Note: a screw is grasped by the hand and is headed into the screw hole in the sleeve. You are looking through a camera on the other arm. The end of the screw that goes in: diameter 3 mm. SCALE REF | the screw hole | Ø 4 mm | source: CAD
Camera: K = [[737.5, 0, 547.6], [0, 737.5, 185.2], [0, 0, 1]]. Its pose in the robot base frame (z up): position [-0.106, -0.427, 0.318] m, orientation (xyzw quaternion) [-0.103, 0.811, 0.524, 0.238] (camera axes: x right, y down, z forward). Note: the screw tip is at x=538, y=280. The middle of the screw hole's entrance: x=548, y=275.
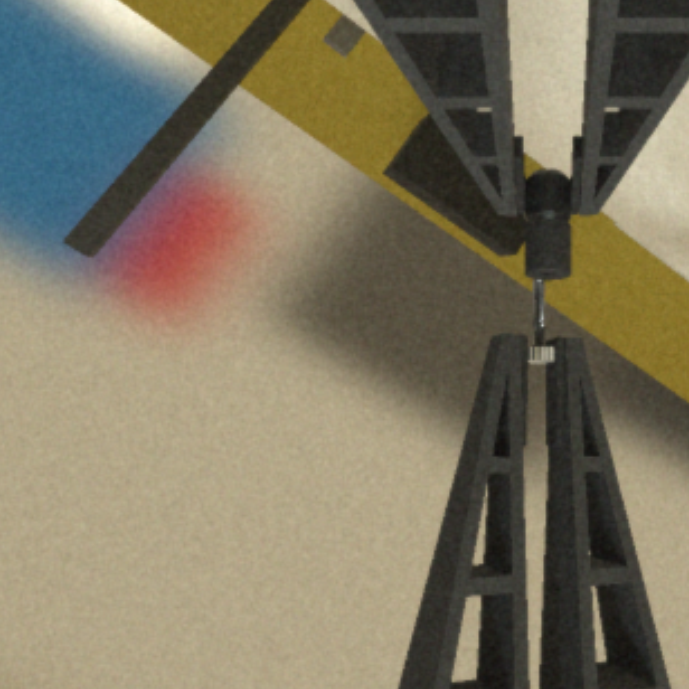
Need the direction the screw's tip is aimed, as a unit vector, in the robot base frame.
[0.49, -0.11, -0.87]
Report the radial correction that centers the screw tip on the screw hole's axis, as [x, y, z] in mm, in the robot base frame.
[-2.4, -4.3, -0.8]
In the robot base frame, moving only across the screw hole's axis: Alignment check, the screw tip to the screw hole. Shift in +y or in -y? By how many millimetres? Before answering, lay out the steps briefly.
Move right ≈ 2.1 mm, along [-0.86, 0.09, -0.49]
Move away from the camera ≈ -4.6 mm, along [0.13, 0.99, -0.05]
y: 2.1 × 0.09 + -4.6 × 0.99 = -4.4 mm
=> -y, 4.4 mm
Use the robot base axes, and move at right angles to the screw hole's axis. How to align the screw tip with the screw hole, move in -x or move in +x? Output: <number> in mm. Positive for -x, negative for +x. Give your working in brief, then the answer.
Move right ≈ 2.1 mm, along [-0.86, 0.09, -0.49]
Move away from the camera ≈ -4.6 mm, along [0.13, 0.99, -0.05]
x: 2.1 × -0.86 + -4.6 × 0.13 = -2.4 mm
=> 2.4
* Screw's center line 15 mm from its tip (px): x=538, y=347
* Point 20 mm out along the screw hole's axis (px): x=548, y=368
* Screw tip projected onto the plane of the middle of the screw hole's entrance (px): x=538, y=279
